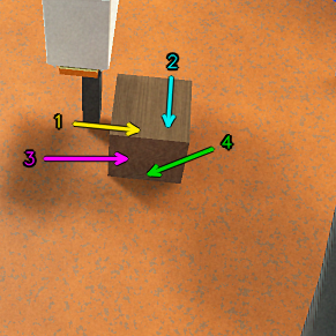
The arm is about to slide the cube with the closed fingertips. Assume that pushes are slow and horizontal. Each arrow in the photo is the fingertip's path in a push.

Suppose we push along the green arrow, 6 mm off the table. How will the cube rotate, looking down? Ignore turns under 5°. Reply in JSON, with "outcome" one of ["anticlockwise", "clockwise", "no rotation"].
{"outcome": "clockwise"}
